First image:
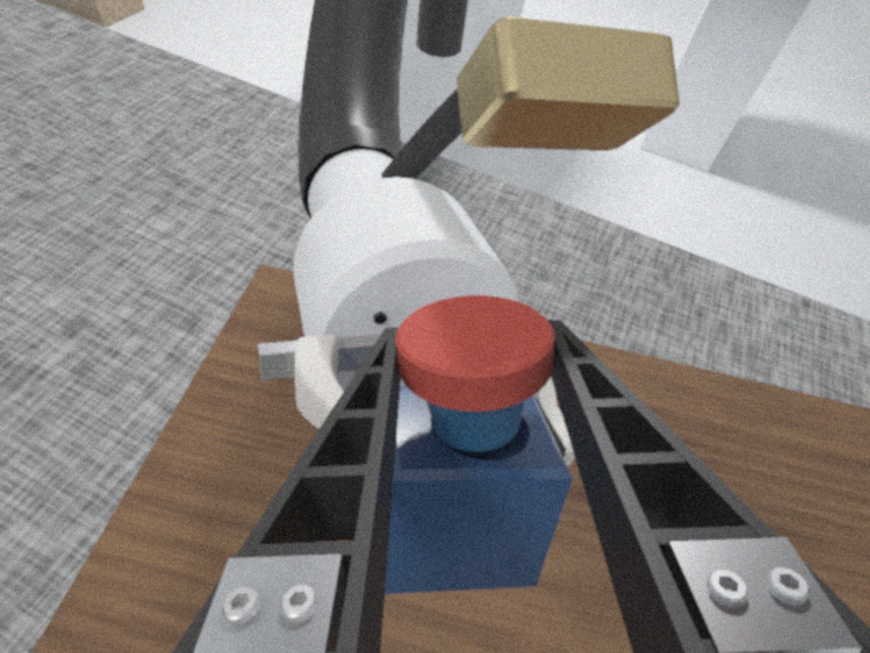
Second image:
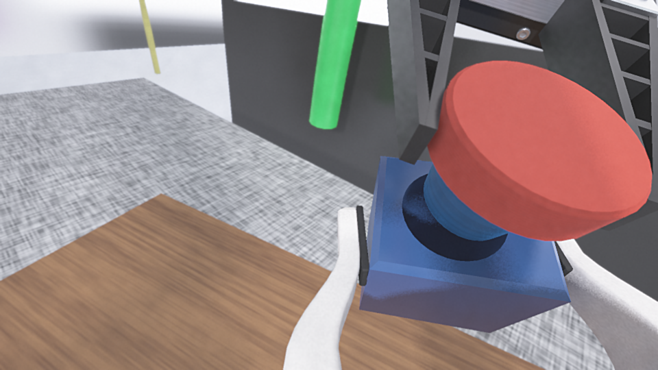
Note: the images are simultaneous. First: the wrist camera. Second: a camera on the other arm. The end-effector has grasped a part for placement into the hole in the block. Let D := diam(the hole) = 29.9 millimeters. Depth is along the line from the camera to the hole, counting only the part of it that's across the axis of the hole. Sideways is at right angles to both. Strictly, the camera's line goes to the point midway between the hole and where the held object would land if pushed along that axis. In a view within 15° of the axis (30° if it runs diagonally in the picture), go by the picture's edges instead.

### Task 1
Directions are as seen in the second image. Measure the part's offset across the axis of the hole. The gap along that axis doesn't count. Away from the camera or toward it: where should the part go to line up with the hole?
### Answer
Toward it

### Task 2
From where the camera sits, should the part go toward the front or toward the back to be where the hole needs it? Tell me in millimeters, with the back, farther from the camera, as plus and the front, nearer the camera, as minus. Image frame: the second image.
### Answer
-3.3 mm

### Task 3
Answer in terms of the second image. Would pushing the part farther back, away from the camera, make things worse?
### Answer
Yes

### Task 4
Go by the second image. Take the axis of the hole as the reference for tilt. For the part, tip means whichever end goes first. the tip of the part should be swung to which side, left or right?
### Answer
right

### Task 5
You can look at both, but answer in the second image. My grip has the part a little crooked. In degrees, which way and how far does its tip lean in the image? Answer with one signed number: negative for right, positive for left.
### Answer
9°

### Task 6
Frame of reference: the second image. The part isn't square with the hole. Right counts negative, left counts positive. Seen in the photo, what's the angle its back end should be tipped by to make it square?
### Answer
9°

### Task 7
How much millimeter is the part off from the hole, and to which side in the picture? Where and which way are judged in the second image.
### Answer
0.8 mm to the right
